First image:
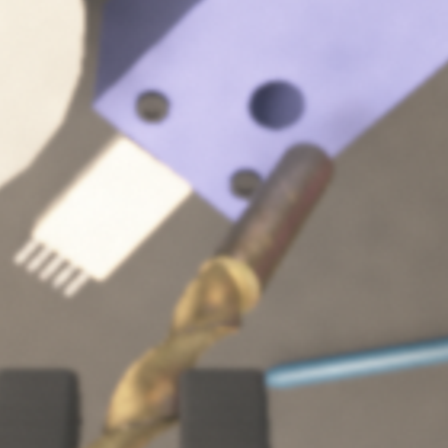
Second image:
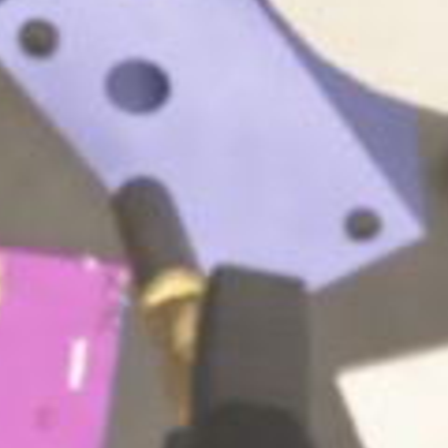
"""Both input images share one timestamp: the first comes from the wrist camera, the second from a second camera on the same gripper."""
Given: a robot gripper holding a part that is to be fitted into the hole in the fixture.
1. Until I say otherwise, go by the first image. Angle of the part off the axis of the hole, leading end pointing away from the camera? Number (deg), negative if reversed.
10

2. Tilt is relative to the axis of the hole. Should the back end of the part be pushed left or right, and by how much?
Right, 18°

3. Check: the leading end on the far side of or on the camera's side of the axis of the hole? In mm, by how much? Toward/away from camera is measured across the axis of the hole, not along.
camera's side, 1.9 mm

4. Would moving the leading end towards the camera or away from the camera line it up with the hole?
away

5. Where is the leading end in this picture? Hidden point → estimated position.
[308, 165]

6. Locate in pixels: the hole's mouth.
[276, 105]

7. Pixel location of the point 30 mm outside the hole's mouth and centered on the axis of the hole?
[288, 237]

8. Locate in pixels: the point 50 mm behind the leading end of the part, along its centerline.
[163, 384]

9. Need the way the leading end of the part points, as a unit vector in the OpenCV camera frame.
[0.33, -0.51, 0.80]

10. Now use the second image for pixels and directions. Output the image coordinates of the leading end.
[141, 203]

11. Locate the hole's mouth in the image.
[138, 87]

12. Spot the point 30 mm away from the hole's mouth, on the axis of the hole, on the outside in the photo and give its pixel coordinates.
[116, 244]

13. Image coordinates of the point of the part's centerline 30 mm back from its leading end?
[177, 302]

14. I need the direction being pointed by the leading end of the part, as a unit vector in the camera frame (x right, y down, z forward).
[-0.19, -0.37, 0.91]

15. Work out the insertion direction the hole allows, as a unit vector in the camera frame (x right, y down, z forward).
[0.00, -0.64, 0.77]

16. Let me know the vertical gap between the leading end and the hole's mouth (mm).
18.2 mm

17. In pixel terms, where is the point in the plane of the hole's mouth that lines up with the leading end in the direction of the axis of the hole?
[153, 112]

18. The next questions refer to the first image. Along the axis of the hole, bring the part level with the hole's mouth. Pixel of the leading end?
[299, 89]

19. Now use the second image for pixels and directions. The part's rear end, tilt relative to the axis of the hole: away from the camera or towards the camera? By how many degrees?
towards, 19 degrees

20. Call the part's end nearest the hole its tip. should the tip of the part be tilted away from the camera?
no
